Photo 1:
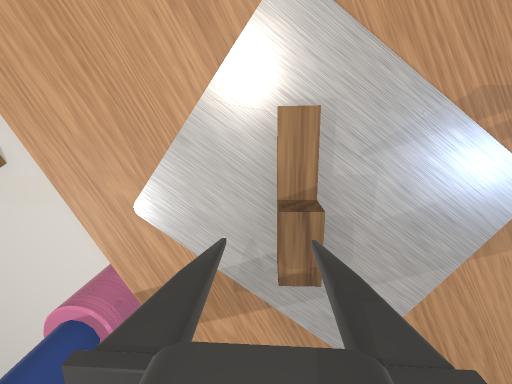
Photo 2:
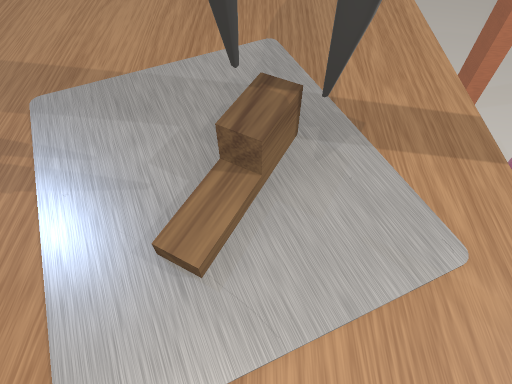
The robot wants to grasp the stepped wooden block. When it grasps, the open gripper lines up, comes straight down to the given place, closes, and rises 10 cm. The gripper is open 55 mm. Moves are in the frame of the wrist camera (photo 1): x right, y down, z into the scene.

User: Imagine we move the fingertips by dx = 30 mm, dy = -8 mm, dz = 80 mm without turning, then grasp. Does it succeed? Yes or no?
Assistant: Yes
